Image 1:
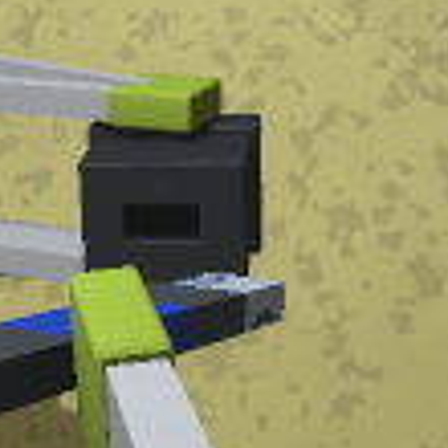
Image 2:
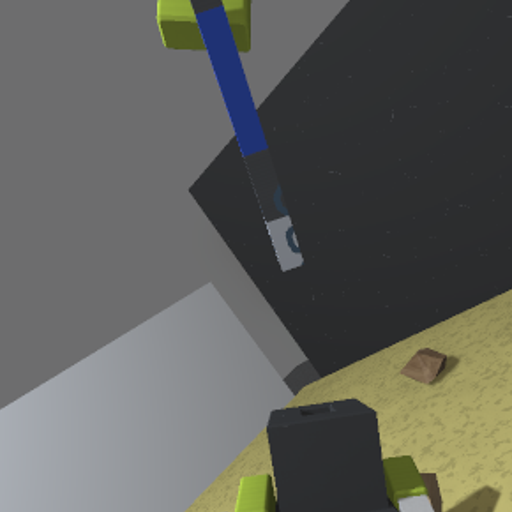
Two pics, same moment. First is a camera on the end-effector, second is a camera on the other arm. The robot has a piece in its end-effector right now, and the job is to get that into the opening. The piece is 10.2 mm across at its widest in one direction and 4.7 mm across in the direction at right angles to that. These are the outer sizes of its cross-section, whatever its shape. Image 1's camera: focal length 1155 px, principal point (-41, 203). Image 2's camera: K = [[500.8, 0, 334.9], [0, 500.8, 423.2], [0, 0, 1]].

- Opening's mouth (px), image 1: (161, 224)
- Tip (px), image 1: (245, 296)
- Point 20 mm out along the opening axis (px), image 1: (145, 268)
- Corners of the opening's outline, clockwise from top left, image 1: (123, 206), (199, 205), (200, 242), (125, 242)
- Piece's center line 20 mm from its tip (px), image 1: (160, 320)
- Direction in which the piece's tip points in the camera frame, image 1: [0.66, -0.07, 0.75]
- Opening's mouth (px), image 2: (317, 410)
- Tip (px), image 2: (290, 261)
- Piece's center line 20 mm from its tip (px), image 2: (258, 161)
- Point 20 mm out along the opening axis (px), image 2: (302, 307)
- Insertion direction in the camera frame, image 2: [0.14, 0.98, 0.15]
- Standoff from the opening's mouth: 31.1 mm
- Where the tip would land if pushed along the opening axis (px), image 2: (311, 403)
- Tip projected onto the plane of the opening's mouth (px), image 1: (254, 222)

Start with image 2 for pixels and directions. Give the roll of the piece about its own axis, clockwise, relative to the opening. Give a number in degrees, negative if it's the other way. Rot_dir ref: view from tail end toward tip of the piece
0

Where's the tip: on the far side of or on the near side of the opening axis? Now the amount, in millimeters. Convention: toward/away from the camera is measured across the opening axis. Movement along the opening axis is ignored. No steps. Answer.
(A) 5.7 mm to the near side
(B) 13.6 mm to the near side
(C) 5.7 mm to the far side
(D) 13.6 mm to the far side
D

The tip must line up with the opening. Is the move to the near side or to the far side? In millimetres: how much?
13.6 mm to the near side

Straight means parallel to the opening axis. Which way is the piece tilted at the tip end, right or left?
Right

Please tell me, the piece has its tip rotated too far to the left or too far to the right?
Too far to the right.

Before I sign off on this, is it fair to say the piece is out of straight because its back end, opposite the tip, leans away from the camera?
No

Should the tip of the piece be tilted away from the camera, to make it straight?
No

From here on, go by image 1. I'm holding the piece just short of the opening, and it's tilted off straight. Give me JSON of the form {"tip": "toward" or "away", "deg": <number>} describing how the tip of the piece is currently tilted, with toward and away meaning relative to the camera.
{"tip": "away", "deg": 5}
